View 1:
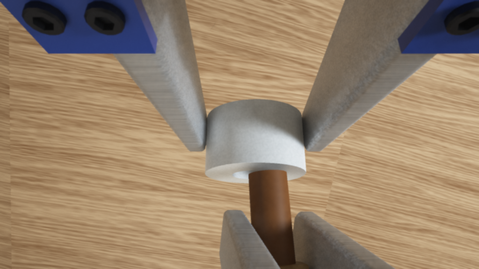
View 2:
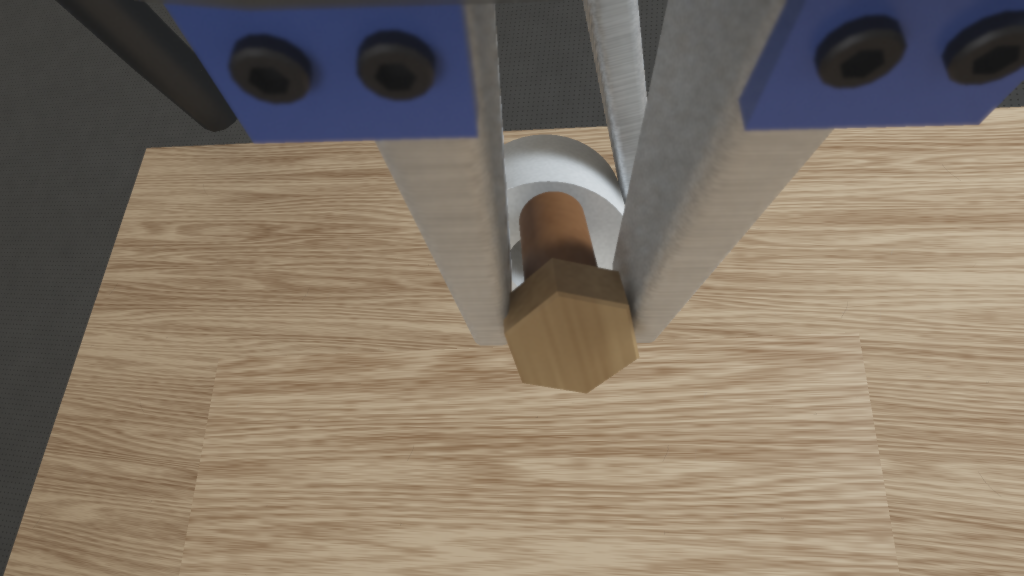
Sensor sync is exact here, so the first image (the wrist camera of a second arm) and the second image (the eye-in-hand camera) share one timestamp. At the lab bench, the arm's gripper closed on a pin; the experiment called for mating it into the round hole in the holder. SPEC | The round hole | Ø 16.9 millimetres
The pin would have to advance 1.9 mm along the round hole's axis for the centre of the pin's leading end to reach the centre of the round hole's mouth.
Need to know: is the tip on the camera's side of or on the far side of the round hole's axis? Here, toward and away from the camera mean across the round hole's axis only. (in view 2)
camera's side
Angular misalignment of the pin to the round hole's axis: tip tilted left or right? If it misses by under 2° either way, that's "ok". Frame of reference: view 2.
left
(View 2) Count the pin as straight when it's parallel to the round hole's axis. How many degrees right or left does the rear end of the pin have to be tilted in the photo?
3° left.
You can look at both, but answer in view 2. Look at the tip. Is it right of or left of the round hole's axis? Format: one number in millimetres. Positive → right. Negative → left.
2.0
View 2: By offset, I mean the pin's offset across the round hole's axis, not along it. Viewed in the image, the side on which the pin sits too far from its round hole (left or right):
Right
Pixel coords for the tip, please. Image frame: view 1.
(267, 173)
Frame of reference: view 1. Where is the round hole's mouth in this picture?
(254, 175)
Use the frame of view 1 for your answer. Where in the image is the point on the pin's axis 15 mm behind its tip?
(270, 218)
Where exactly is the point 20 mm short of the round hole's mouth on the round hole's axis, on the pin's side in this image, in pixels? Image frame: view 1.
(254, 229)
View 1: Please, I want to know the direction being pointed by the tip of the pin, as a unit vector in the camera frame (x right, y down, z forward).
[-0.05, -0.94, 0.33]
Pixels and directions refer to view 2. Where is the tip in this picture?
(551, 220)
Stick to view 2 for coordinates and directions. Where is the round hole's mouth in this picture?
(545, 264)
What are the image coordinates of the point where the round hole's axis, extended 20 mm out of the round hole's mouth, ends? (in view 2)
(548, 324)
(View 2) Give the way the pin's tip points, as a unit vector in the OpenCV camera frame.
[-0.03, -0.60, 0.80]
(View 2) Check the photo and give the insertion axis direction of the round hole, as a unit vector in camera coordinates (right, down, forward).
[0.01, -0.60, 0.80]
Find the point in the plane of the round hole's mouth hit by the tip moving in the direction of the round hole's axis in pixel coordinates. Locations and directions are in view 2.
(551, 215)
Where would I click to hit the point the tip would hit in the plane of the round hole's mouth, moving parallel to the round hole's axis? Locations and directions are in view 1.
(267, 168)
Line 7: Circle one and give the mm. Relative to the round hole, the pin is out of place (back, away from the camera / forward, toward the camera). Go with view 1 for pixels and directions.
Forward, toward the camera, 11.2 mm
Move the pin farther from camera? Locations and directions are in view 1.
Yes
